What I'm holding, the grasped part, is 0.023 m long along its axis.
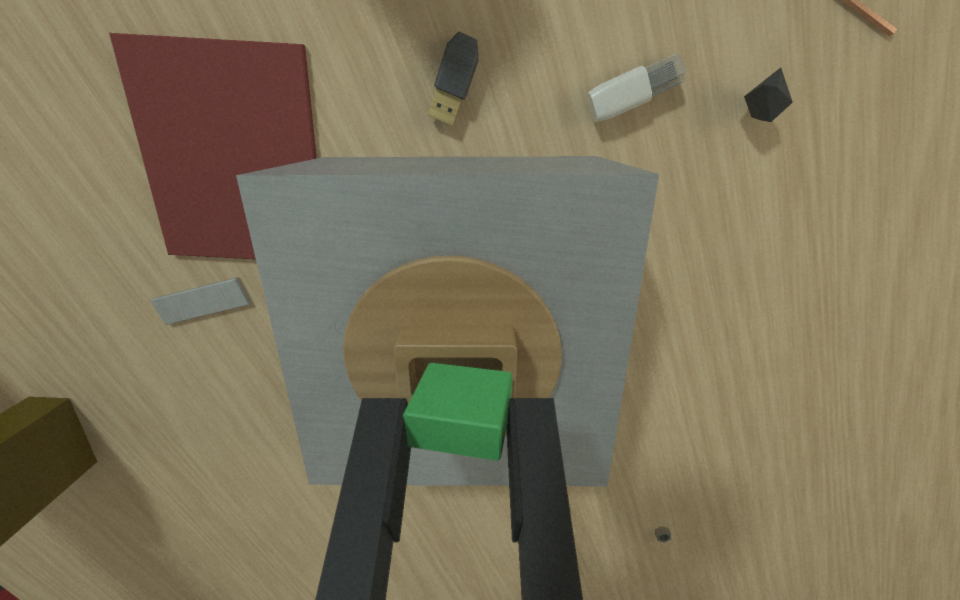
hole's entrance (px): [456, 379]
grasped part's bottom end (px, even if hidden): [470, 382]
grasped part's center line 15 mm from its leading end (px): [458, 416]
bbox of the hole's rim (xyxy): [407, 357, 503, 400]
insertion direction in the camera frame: [0.01, -0.40, 0.92]
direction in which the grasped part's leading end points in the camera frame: [0.19, -0.47, 0.86]
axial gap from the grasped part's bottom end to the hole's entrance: 4 mm
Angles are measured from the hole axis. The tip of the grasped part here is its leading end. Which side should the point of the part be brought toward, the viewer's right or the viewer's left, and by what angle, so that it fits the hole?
The viewer's left, 10°
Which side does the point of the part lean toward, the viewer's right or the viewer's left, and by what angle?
The viewer's right, 10°
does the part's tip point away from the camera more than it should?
no
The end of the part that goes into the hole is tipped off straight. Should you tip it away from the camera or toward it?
away
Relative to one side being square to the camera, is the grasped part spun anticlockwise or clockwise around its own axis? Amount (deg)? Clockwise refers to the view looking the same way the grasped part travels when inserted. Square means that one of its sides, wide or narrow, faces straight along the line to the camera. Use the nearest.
15° anticlockwise
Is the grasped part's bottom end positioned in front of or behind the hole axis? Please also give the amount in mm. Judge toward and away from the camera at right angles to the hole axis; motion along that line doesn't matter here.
2 mm in front
